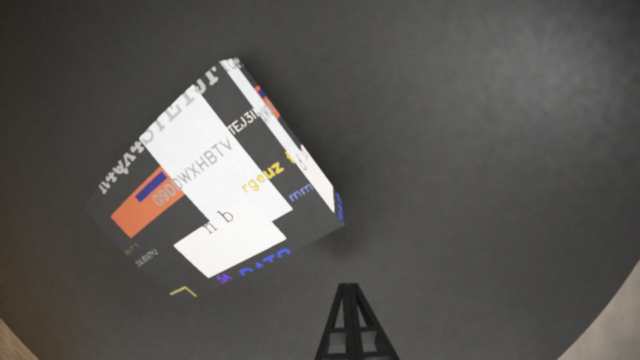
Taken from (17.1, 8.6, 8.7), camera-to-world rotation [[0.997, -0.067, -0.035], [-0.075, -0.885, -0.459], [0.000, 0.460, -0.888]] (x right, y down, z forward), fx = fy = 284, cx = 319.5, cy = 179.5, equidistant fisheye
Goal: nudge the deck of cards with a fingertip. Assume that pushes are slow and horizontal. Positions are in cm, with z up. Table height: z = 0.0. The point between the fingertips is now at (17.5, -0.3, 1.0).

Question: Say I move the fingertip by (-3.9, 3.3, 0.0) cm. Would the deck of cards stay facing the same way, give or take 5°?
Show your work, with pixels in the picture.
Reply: The push goes from (347, 286) to (233, 228).
In the picture, it goes mostly left.
The center of mass is at (196, 204).
The push's line passes through the center of mass.
Pushing left, through the center of mass, slides it with almost no turn.
Answer: Yes
